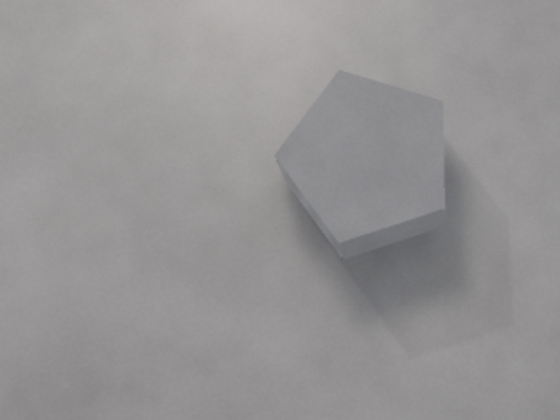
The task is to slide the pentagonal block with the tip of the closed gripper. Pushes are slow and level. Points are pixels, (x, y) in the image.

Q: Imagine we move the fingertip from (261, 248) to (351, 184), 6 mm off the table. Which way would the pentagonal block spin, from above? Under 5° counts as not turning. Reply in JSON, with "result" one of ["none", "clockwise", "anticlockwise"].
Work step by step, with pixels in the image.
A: In the image, it goes mostly right.
The center of mass is at (368, 166). Projected to the push's height, it's at (369, 174).
The push's line passes through the center of mass.
Pushing right, through the center of mass, slides it with almost no turn.
Answer: {"result": "none"}
